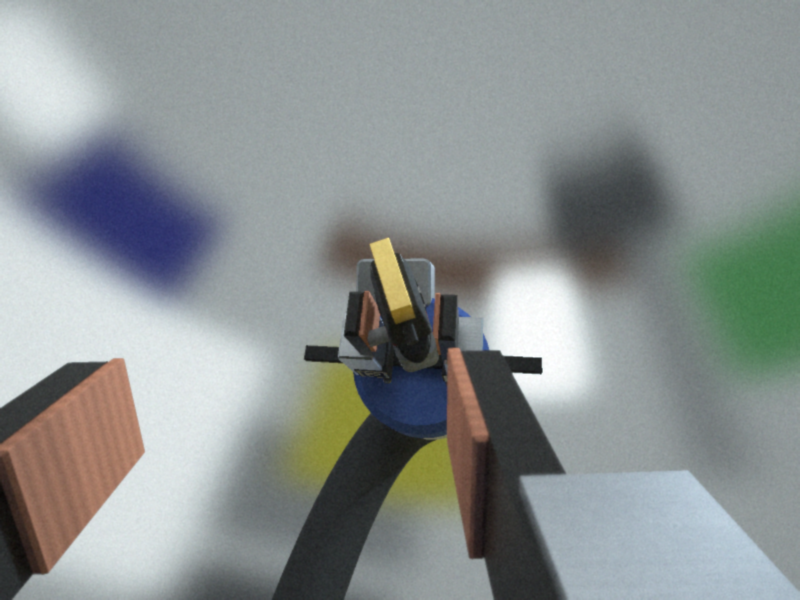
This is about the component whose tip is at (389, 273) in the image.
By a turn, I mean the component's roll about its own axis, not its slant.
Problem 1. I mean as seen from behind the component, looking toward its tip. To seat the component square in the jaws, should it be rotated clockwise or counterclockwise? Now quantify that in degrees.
Counterclockwise, 22°

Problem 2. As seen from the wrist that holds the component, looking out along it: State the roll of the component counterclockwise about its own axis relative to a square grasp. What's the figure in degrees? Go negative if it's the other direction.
-22

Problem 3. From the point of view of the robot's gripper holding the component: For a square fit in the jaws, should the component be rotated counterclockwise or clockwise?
Counterclockwise

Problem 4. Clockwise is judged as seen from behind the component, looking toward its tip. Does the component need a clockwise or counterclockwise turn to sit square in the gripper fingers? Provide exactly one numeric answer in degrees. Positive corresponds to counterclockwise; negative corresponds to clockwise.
+22
